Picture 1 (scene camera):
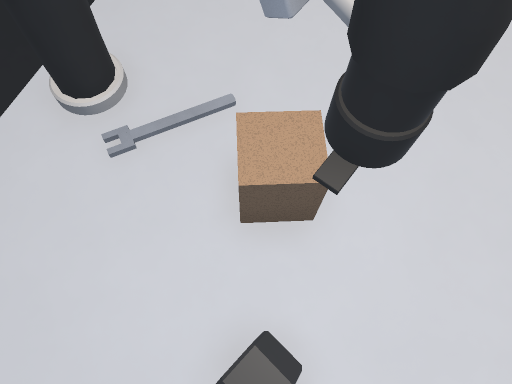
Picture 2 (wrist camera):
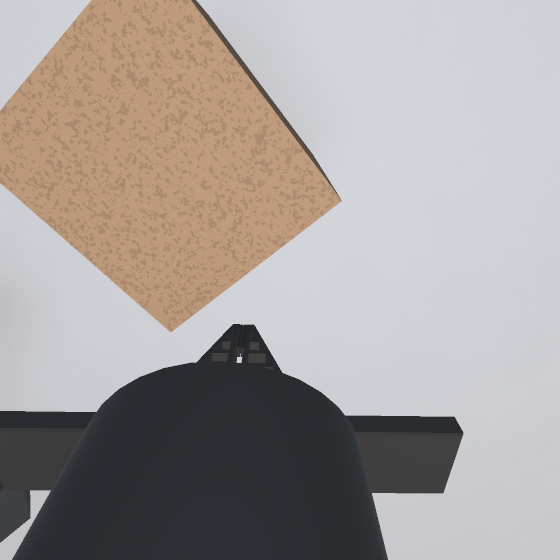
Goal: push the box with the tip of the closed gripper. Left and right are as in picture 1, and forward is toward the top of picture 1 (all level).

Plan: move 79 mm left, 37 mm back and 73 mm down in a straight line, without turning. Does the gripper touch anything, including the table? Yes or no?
Yes
